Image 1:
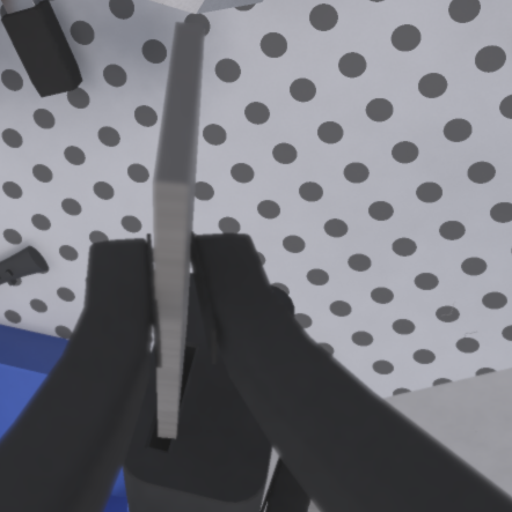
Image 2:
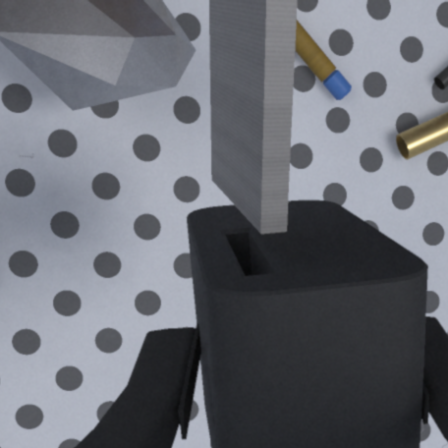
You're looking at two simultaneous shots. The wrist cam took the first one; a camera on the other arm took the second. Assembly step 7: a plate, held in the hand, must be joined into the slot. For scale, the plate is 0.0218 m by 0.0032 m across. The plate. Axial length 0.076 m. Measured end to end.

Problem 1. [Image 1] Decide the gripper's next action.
Tilt the plate's back end 8° further from the camera, pivoting on its tip. Roll it 9° clockwise, as seen from its back end. Then guide it straight in.
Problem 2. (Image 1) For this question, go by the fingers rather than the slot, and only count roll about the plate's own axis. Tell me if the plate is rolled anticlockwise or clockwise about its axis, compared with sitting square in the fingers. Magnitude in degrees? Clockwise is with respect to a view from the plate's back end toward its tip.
Clockwise, 10°
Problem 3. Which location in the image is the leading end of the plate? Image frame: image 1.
(173, 378)
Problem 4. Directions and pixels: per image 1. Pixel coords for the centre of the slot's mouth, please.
(173, 393)
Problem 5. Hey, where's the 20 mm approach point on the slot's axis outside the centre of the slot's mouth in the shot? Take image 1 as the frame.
(172, 336)
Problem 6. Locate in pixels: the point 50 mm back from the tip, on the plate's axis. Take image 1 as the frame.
(177, 234)
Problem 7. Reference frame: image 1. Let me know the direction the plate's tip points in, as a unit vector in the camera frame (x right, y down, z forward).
[-0.04, 0.58, 0.82]
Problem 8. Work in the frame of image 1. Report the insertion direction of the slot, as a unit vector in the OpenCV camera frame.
[-0.01, 0.68, 0.73]
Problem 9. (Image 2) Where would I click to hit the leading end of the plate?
(245, 204)
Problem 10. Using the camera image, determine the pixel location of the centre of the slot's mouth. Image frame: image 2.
(247, 248)
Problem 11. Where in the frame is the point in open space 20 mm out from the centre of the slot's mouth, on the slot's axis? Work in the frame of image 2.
(237, 90)
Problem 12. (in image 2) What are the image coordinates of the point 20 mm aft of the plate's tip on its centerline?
(247, 37)
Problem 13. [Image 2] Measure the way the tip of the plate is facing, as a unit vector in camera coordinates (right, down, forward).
[-0.06, 0.89, 0.45]
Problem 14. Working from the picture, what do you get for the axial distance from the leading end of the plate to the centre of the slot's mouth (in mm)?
6.0 mm
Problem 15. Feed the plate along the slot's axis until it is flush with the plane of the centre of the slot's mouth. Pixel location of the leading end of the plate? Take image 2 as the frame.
(247, 248)
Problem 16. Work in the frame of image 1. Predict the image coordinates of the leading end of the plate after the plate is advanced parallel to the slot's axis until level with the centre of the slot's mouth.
(173, 394)
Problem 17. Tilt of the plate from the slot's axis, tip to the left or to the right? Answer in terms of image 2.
Left
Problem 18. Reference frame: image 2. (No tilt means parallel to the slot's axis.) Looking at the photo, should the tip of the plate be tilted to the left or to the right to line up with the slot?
To the right.
